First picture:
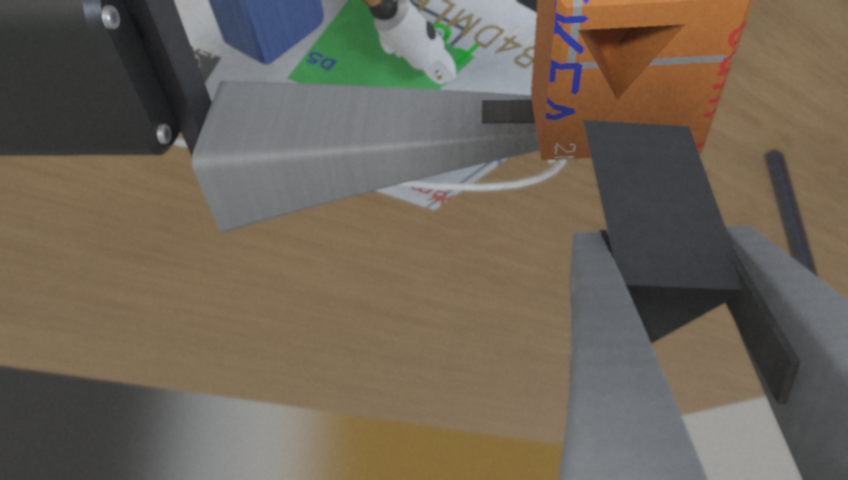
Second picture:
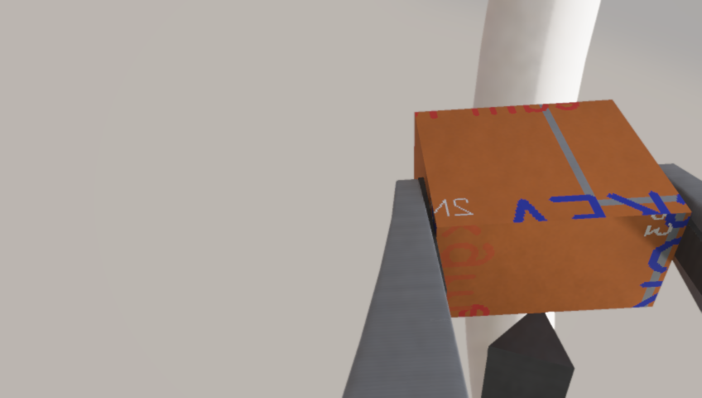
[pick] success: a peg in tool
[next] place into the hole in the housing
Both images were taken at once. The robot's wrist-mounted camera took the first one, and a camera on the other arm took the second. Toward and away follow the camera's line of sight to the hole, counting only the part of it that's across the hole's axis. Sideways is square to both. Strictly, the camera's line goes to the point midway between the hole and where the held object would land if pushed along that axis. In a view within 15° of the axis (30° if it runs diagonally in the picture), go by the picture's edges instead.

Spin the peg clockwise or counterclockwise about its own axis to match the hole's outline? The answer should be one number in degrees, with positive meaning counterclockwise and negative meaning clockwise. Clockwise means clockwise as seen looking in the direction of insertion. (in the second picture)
8
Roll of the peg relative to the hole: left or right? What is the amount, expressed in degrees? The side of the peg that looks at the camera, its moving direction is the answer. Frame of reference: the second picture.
8° right
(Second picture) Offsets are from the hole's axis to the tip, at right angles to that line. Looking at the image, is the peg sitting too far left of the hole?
Yes
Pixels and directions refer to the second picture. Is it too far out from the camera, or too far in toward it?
Too far in toward the camera, 5 mm.
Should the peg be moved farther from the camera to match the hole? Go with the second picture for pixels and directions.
Yes
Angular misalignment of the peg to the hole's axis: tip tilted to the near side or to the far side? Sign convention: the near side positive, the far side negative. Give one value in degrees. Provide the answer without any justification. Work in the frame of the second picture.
0
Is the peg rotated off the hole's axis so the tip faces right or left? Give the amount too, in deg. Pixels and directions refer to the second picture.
0°
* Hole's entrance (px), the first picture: (626, 52)
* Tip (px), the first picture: (626, 146)
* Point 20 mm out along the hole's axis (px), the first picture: (645, 116)
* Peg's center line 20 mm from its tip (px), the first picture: (647, 224)
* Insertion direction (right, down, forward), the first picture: [0.00, -0.77, 0.63]
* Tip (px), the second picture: (534, 337)
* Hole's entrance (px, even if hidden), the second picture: (564, 261)
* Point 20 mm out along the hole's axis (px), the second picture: (550, 317)
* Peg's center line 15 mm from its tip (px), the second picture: (526, 372)
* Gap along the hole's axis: 23 mm
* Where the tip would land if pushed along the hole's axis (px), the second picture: (548, 274)
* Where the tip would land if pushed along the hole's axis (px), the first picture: (606, 71)
